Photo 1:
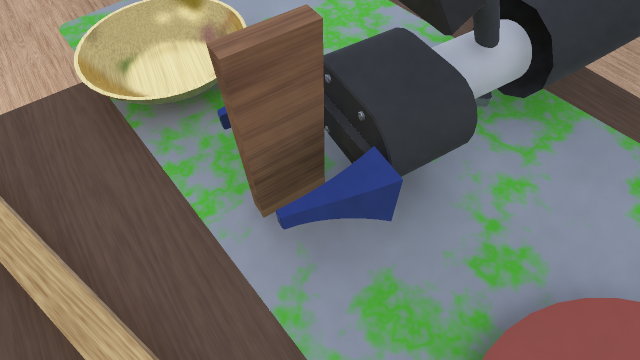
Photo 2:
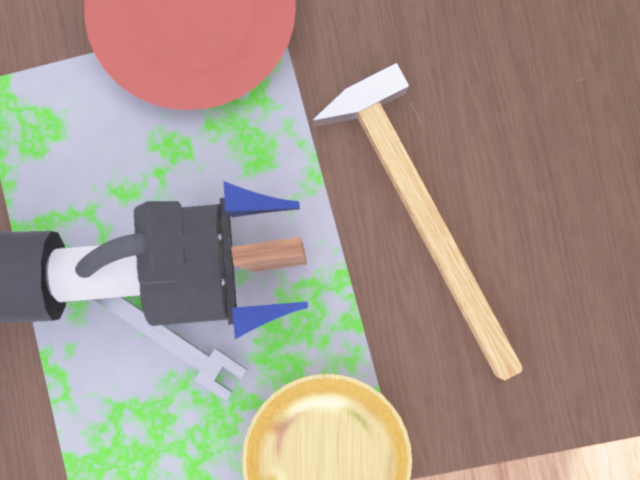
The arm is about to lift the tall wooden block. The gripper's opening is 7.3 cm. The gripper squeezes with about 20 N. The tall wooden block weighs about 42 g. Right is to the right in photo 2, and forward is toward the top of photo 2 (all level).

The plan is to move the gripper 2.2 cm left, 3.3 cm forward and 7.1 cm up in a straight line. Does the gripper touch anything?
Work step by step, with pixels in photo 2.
Path of the gripper's tip: (303, 254) to (269, 198)
Height above the table: 4.7 cm to 11.8 cm
After 6.6 cm, a finger hits the tall wooden block at (235, 265).
Answer: Yes.
